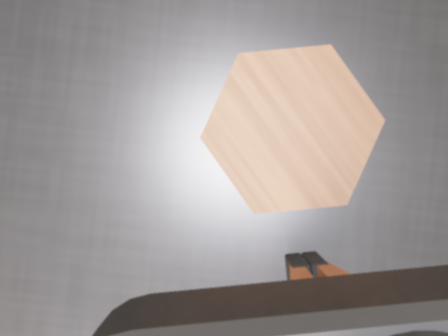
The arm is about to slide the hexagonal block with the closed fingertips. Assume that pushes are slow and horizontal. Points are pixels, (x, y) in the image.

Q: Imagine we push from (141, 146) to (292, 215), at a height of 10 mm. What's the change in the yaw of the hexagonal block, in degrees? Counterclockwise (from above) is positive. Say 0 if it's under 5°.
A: 24
